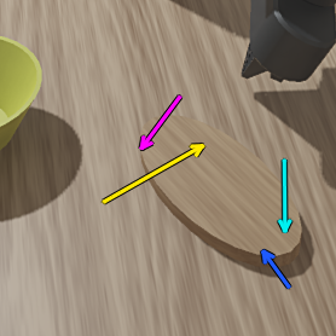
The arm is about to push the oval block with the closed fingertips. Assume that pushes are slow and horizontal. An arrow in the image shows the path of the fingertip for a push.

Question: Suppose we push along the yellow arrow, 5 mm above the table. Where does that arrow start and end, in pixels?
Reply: From [104, 201] to [202, 145]

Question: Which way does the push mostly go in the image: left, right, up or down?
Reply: right

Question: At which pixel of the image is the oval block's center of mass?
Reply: [216, 186]

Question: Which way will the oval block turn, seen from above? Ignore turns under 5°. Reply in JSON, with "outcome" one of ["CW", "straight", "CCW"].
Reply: {"outcome": "CW"}
